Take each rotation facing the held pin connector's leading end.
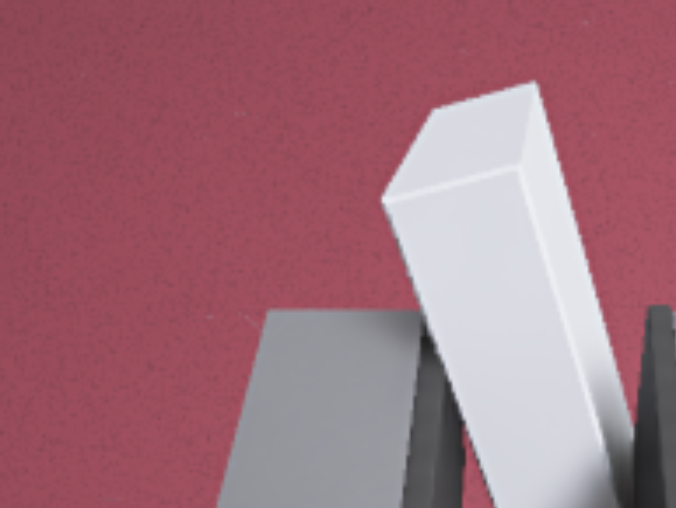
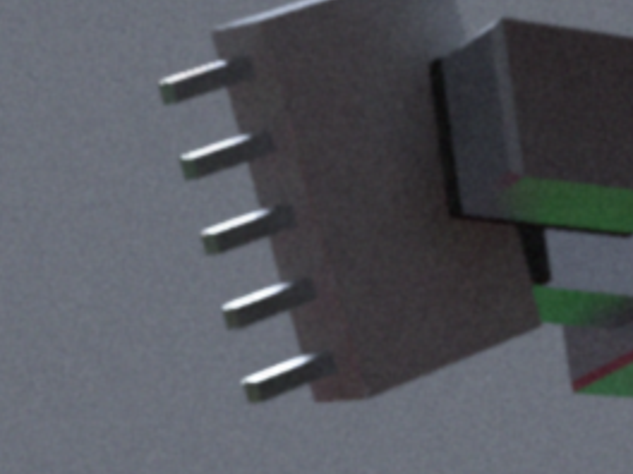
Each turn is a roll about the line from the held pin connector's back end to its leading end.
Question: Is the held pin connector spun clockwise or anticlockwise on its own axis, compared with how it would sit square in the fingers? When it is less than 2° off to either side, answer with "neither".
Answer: clockwise
